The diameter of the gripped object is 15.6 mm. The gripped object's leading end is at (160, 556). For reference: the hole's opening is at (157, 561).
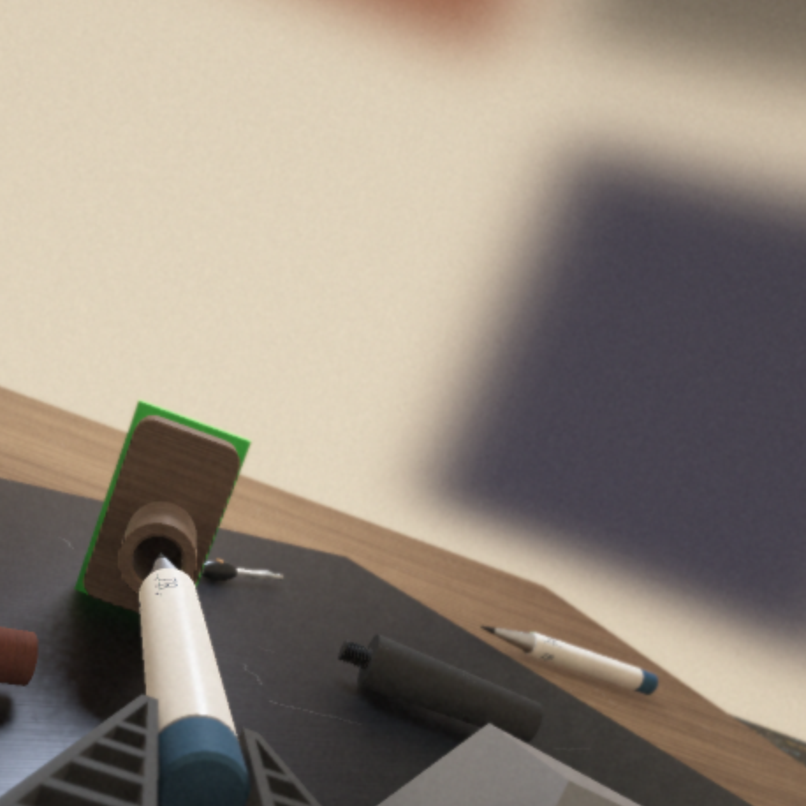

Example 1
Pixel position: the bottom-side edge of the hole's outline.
(157, 586)
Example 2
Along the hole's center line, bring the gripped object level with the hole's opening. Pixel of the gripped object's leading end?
(163, 538)
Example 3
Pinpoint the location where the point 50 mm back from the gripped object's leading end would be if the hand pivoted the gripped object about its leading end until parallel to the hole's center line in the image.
(153, 604)
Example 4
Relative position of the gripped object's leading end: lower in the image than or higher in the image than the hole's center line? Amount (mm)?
higher, 8 mm
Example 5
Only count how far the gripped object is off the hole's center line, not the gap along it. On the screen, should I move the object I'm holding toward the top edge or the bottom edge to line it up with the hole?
bottom
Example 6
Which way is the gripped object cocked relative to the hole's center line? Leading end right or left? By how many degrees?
left, 5°
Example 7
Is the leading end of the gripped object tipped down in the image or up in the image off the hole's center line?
up
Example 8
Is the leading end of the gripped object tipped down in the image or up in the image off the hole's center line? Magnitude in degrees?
up, 3°
